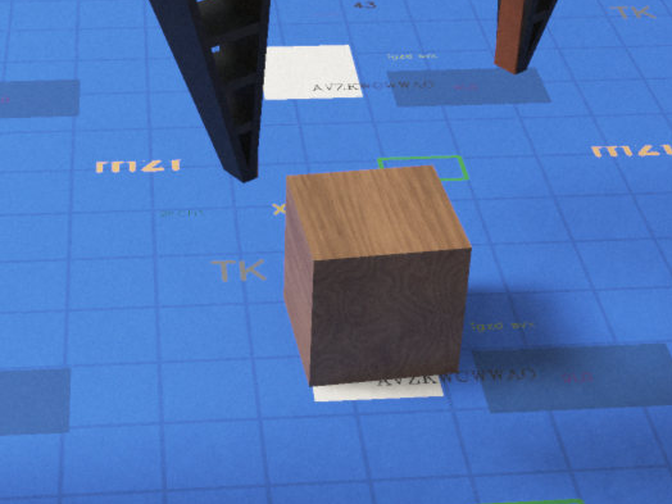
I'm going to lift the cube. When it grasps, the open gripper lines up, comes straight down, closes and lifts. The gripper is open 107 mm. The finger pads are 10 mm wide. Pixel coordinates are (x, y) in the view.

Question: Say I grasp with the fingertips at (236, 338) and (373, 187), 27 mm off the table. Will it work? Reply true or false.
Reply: false
